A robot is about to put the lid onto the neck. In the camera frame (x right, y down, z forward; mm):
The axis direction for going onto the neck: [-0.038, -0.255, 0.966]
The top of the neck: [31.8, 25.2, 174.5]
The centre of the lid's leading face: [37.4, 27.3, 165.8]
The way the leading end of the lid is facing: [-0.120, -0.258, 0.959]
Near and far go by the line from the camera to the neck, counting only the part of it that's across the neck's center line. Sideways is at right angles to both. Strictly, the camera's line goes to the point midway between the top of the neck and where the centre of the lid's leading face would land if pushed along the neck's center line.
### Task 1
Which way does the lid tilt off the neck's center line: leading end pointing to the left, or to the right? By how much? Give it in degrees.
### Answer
Left, 4 degrees
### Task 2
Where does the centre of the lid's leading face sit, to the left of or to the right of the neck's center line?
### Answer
Right
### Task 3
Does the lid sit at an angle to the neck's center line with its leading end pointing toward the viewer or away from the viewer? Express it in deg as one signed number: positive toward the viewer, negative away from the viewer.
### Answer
+3
